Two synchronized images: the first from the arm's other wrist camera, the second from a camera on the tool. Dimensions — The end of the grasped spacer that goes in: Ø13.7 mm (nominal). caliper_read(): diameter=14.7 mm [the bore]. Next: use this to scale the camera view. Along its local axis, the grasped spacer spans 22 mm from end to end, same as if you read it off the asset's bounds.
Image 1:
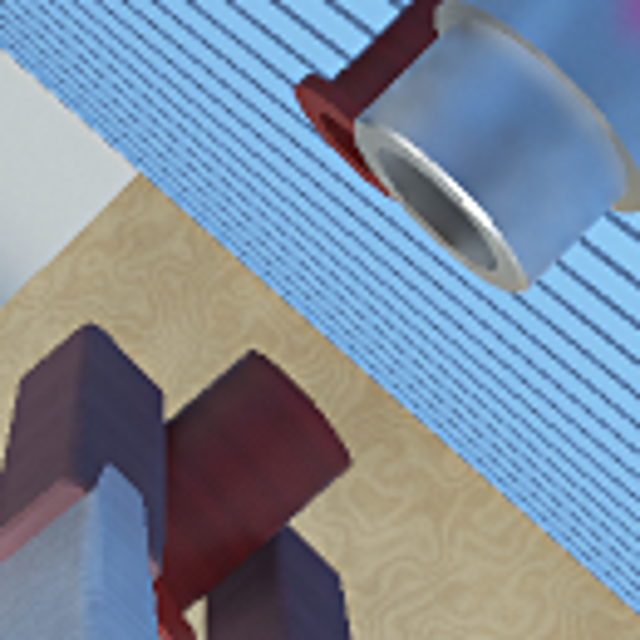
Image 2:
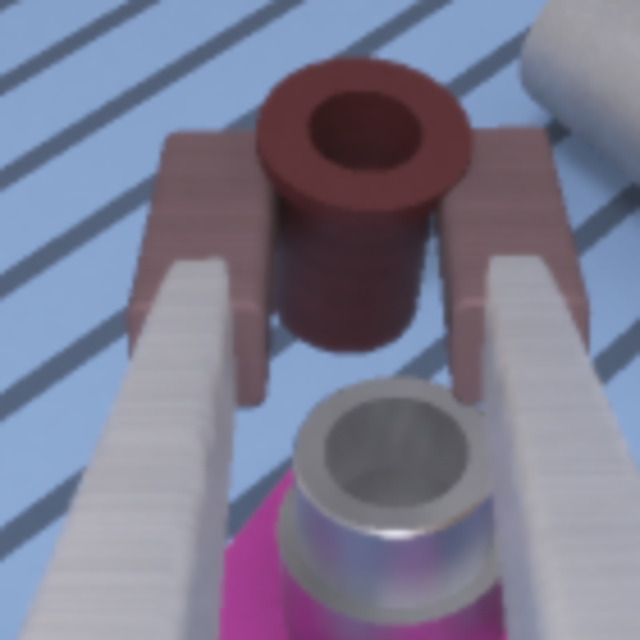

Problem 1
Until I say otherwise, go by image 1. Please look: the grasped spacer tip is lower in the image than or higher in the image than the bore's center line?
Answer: Lower

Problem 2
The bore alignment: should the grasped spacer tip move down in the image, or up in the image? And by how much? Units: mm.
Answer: Up, 4.0 mm

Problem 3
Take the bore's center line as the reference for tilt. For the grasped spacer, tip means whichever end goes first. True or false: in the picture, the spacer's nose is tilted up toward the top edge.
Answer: False

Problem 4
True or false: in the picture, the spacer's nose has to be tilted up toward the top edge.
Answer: True

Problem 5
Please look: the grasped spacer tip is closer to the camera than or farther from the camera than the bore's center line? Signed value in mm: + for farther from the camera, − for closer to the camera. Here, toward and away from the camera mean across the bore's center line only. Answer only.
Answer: 3.3

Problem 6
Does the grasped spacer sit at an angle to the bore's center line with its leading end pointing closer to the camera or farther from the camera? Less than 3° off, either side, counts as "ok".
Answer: Farther

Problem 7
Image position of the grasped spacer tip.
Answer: (299, 409)

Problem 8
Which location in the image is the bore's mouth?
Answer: (436, 209)

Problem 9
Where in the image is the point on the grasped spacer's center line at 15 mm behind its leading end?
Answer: (172, 520)

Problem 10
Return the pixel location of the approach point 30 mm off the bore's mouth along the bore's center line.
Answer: (190, 451)

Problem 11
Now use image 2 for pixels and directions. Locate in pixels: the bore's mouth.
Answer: (396, 451)

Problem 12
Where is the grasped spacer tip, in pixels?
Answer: (344, 297)

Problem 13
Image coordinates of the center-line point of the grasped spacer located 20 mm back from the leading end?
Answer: (363, 148)

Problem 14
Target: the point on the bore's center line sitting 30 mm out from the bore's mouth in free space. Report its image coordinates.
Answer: (398, 236)

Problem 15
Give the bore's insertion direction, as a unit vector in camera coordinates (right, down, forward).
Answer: [0.01, 0.76, 0.65]

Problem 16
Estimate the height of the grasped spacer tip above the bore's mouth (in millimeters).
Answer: 20.4 mm

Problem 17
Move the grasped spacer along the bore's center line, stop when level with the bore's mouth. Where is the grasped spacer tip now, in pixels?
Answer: (347, 437)

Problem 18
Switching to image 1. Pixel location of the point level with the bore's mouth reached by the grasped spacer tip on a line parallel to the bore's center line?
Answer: (462, 248)
